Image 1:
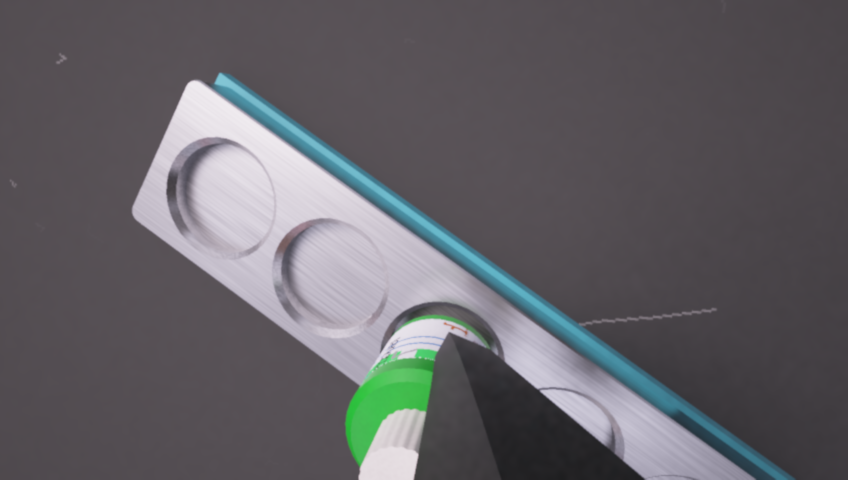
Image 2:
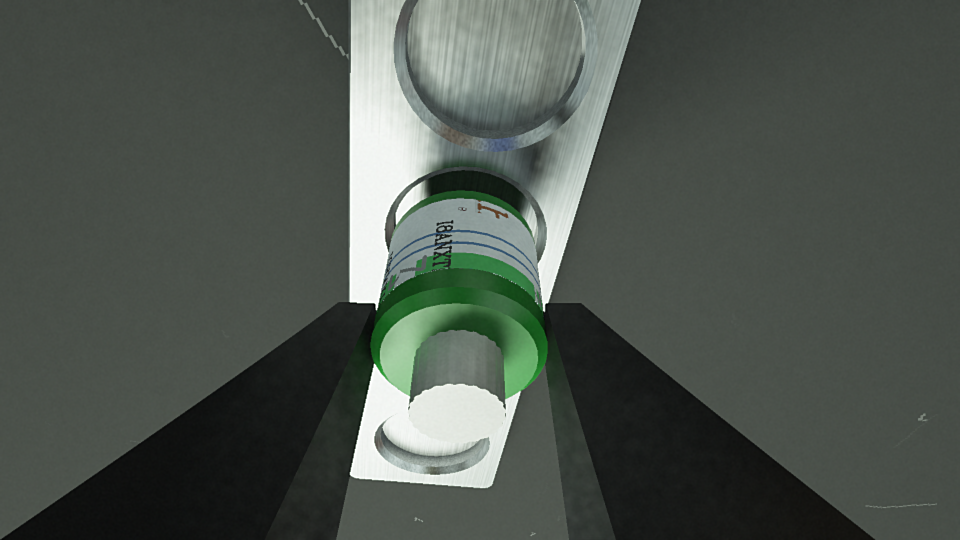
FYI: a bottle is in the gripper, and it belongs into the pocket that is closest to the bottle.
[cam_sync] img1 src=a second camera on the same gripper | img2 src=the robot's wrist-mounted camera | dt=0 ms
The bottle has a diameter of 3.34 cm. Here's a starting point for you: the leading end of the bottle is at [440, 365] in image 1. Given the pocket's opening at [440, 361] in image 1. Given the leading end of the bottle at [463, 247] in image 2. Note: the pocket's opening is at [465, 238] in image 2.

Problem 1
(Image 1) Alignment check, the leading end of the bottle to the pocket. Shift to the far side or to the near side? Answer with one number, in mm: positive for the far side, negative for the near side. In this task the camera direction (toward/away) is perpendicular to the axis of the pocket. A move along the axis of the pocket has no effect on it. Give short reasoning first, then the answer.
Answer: Image 1: leading end at [440, 365], pocket at [440, 361]
Image 2: leading end at [463, 247], pocket at [465, 238]
Let g be the gap along the axis, d the offset away from image 1's camera, and s the offset to the right in image 1
s ≈ 0.1 mm
In image 1 it looks 1.1 mm out along the axis: 0.49 g + 0.87 d = 1.1
In image 2 it looks 1.9 mm out along the axis: 0.59 g - 0.18 d - 0.79 s = 1.9
Solving: g = 3.2 mm, d = -0.5 mm
Final answer: +0.5
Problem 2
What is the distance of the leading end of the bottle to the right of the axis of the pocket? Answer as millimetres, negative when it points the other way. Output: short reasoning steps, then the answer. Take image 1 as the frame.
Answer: Leading end at [440, 365], pocket at [440, 361]
Gap along the axis ≈ 3.2 mm
Pushed straight in, it lands at [441, 360]
Its miss has a component of 0.2 px right
Scale that way ≈ 3.29 px/mm
Offset = 0.2 / 3.29 = 0.1 mm
Final answer: +0.1
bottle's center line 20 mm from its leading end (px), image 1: [427, 403]
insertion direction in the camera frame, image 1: [0.19, -0.20, 0.96]
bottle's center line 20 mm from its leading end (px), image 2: [461, 305]
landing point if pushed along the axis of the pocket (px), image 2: [463, 239]
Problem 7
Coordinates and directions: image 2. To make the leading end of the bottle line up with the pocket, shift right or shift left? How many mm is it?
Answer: 0.5 mm right
